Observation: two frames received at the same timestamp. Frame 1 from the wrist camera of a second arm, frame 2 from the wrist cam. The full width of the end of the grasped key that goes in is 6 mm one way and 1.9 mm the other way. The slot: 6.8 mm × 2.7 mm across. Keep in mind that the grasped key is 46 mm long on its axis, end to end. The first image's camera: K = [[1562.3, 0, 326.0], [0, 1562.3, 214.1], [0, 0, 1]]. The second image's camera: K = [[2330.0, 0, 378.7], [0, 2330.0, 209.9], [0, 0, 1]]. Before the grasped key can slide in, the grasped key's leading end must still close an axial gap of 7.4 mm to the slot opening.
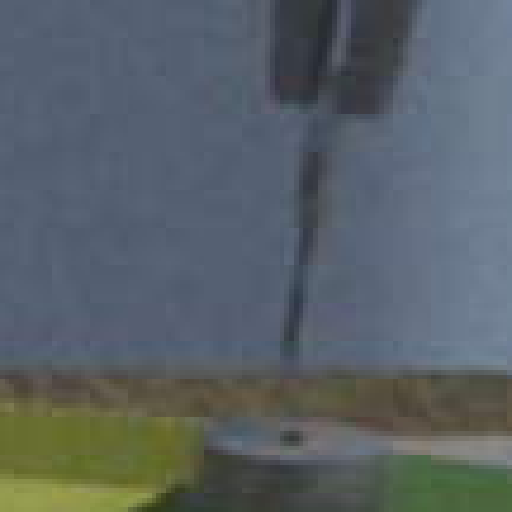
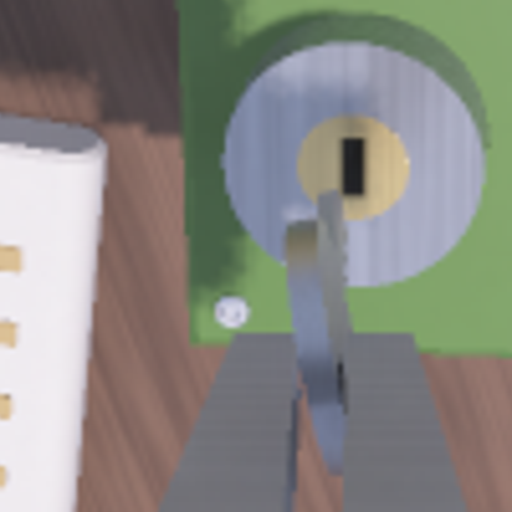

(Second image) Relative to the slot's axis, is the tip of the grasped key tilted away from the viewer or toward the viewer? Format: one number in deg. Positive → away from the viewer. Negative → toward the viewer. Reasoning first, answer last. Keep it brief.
Tip at [334, 206]
30 mm back along its center line: [328, 327]
If it were straight, that would be at [300, 328]
The difference has a component of 7.9 px toward the viewer
At about 9.76 px/mm, that's 7.9 / 9.76 = 0.8 mm
Its rear end leans asin(0.8 / 30) = 2° that way, so its tip points away from the viewer
Answer: 2
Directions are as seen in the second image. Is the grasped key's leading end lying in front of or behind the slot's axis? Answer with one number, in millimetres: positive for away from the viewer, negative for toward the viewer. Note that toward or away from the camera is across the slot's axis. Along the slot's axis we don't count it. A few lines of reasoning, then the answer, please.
The second image: tip at [334, 206], slot at [353, 167]
The first image: tip at [284, 387], slot at [292, 439]
Let g be the gap along the axis, d the offset away from the second image's camera, and s the offset to the right in the second image
s ≈ -0.8 mm
In the second image it looks 4.5 mm out along the axis: 0.37 g + 0.93 d = 4.5
In the first image it looks 7.1 mm out along the axis: 0.98 g - 0.17 d - 0.1 s = 7.1
Solving: g = 7.5 mm, d = 1.9 mm
Answer: 1.9
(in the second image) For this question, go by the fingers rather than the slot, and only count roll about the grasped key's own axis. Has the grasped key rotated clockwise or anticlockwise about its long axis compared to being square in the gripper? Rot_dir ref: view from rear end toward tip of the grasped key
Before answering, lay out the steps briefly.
Across its tip, its midline runs from [325, 208] to [343, 205]
Square in the fingers, that would run from [325, 206] to [343, 206]
So it's rolled about 11° anticlockwise
Answer: anticlockwise
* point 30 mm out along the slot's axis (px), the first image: [307, 229]
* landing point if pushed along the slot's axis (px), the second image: [341, 180]
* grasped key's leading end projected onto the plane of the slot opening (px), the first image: [280, 439]
